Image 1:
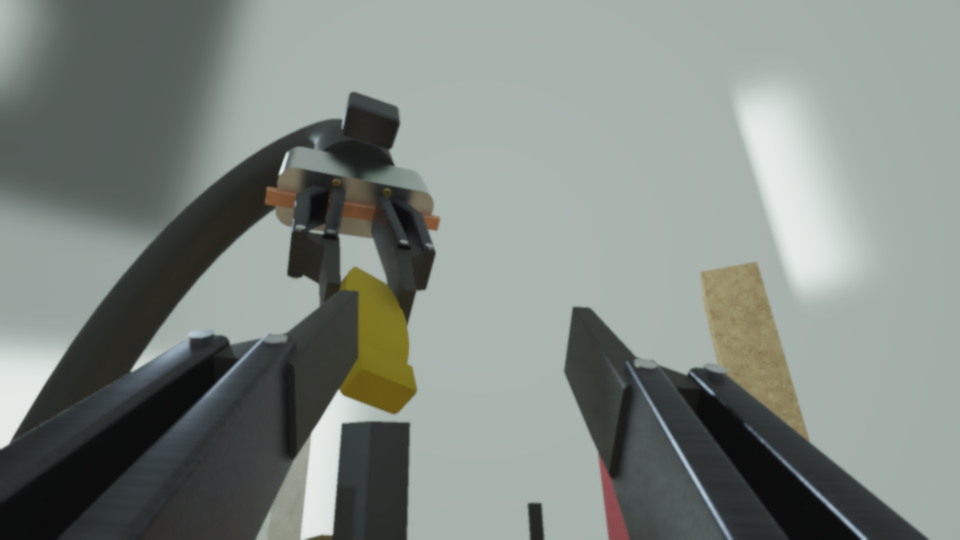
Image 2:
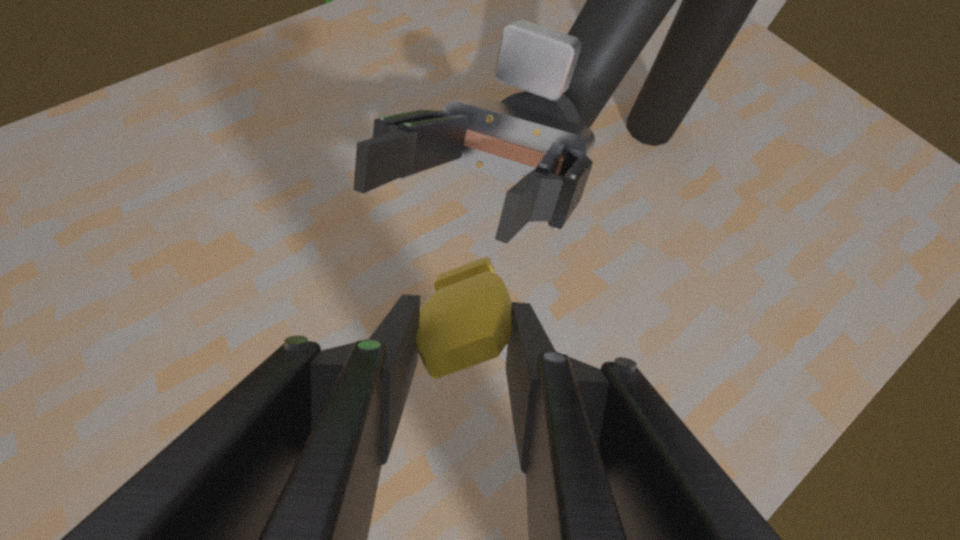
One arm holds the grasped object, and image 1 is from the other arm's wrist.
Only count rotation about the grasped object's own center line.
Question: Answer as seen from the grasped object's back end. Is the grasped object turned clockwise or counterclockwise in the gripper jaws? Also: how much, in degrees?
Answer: counterclockwise, 26°
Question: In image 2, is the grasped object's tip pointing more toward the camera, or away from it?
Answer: away
